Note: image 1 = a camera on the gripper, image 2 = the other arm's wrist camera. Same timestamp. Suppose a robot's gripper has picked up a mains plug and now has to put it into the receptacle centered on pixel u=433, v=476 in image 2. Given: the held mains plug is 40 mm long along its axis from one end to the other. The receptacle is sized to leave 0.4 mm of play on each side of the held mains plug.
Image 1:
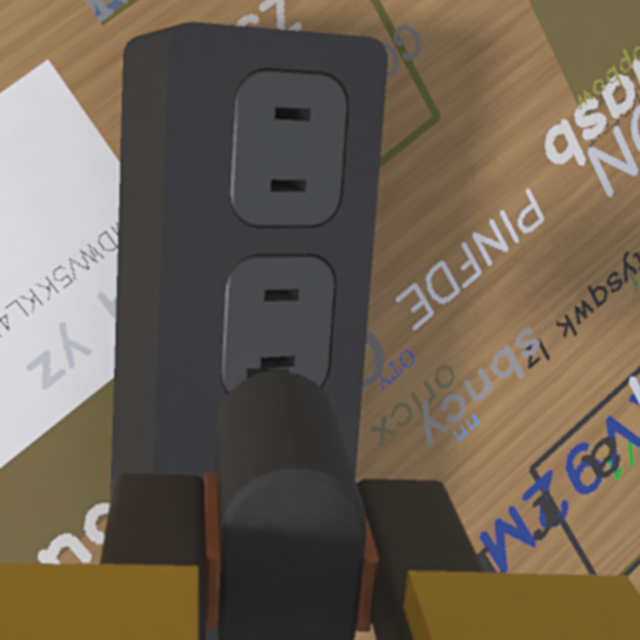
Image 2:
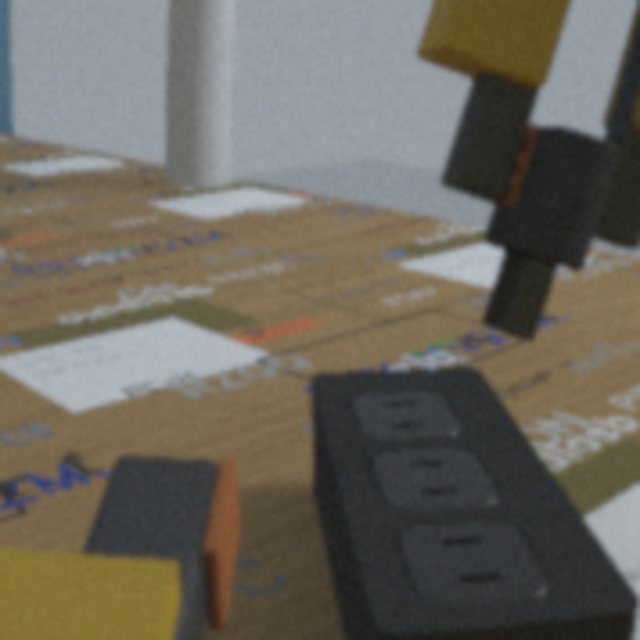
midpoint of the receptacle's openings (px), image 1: x=279, y=328
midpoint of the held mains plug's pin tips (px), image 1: x=264, y=409
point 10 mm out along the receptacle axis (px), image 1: x=304, y=342
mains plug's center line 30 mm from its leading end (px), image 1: x=282, y=532
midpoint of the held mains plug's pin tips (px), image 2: x=506, y=333
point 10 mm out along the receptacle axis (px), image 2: x=434, y=429
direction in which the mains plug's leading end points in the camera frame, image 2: [-0.31, 0.95, -0.02]
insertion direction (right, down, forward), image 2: [-0.01, 0.98, 0.20]
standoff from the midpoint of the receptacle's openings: 0.0269 m
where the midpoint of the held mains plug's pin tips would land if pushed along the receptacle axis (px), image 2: x=499, y=460
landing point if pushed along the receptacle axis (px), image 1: x=203, y=361
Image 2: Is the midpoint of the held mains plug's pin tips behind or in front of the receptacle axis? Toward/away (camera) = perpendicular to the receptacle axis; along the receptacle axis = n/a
behind
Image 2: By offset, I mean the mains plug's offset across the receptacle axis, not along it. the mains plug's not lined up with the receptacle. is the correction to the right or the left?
to the left
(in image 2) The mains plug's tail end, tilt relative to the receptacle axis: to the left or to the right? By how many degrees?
right, 16.0 degrees
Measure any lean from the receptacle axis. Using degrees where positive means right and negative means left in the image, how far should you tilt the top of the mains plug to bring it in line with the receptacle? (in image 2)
-16.0°
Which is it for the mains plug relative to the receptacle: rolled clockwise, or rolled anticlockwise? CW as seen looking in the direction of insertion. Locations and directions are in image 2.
anticlockwise
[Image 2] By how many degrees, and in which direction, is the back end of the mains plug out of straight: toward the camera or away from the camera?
14.6°, away from the camera
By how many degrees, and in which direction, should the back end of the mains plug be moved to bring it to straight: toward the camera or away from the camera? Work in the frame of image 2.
14.6°, toward the camera
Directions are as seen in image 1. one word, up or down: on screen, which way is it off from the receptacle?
down
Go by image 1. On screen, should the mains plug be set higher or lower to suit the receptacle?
higher
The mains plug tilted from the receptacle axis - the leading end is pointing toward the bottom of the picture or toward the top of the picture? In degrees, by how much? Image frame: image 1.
up, 8.9 degrees
